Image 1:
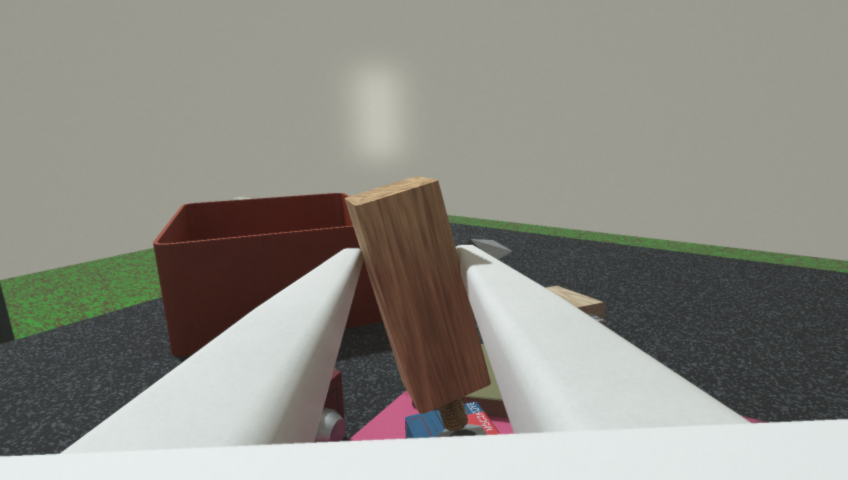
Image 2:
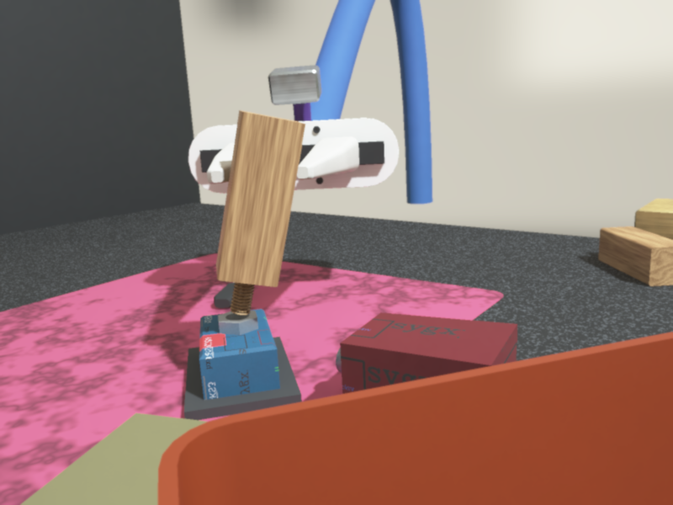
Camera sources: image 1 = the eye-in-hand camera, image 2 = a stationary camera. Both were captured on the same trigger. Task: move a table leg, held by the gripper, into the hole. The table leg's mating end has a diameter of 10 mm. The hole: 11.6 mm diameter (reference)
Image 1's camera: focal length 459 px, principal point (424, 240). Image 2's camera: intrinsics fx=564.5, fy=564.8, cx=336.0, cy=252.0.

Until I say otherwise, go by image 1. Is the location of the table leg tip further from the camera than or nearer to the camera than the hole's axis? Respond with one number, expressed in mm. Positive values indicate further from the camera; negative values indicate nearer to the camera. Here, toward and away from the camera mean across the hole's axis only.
4.3
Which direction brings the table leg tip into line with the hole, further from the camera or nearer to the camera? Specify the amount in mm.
nearer, 4.3 mm
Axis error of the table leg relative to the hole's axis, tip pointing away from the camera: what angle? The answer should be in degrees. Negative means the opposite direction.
2
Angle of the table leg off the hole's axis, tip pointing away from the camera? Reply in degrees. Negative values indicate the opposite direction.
2
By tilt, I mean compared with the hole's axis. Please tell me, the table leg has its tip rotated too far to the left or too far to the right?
Too far to the right.
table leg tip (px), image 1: (456, 422)
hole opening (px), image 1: (464, 439)
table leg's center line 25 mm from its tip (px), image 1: (439, 366)
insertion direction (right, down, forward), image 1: [0.02, 0.97, 0.24]
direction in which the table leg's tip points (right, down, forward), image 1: [0.26, 0.93, 0.25]
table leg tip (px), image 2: (240, 311)
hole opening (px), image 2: (237, 316)
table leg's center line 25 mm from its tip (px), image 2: (248, 262)
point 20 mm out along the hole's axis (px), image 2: (233, 277)
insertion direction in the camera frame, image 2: [0.05, 0.97, 0.22]
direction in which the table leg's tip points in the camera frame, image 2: [-0.19, 0.96, 0.22]
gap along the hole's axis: 3.9 mm
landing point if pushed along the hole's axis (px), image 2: (240, 319)
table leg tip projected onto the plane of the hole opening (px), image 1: (456, 431)
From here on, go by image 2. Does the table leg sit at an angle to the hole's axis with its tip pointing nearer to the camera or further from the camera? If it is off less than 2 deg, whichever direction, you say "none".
further
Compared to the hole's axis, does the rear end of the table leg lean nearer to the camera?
yes
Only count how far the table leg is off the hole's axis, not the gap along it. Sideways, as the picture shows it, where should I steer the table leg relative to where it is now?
Further left
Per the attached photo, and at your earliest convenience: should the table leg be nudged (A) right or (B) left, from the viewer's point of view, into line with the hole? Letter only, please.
B
